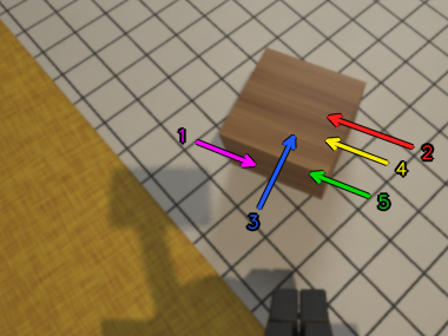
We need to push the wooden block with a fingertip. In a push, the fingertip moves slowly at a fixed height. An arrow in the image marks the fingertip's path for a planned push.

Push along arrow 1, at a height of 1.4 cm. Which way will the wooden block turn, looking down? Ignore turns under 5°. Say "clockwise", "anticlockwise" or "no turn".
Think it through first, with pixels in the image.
The push goes from (197, 142) to (253, 164).
In the image, it goes mostly right.
The center of mass is at (294, 125). Projected to the push's height, it's at (294, 130).
The push's line passes below the center of mass.
Pushing right, below the center of mass, turns it counterclockwise.
Answer: anticlockwise
